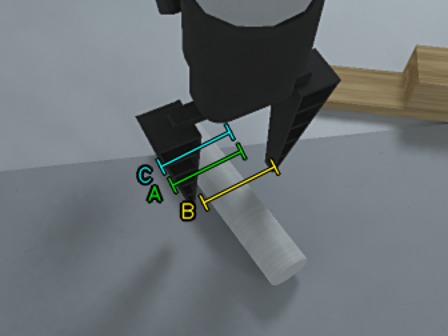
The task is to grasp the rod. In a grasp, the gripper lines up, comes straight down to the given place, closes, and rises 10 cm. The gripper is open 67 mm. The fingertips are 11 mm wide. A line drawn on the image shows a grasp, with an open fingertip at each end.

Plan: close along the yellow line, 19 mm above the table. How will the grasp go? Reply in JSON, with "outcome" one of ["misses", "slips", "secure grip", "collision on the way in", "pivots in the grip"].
{"outcome": "secure grip"}
